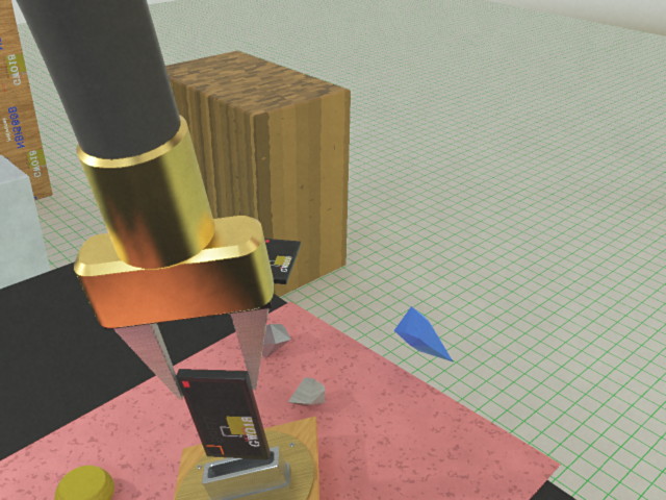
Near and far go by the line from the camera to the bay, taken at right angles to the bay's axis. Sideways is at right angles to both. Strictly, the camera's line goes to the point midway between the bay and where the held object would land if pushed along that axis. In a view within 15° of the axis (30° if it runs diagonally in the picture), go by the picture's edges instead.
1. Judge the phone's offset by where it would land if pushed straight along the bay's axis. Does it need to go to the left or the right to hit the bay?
left
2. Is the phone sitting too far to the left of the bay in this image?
No
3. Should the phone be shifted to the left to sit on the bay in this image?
Yes
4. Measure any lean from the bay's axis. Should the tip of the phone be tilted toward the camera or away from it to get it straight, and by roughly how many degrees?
Toward the camera, 11°
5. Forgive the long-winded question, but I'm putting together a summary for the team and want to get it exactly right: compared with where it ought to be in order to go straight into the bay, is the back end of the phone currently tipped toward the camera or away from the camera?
Toward
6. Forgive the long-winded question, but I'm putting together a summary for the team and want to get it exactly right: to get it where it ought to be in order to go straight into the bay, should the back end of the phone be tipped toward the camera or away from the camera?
Away
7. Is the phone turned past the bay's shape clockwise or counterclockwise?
clockwise
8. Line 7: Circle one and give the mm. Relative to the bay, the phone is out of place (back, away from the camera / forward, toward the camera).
Forward, toward the camera, 5.3 mm
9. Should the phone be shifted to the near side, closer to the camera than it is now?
No
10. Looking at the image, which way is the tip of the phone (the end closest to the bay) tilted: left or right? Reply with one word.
left
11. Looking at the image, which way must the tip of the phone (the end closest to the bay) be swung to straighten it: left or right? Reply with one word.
right
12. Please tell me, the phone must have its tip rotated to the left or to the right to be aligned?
To the right.
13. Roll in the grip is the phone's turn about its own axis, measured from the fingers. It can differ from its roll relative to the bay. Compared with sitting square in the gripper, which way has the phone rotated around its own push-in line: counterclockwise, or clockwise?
It has rotated clockwise, by 12 degrees.
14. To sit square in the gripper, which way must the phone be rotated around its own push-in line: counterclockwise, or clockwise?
It must be rotated counterclockwise, by 12 degrees.
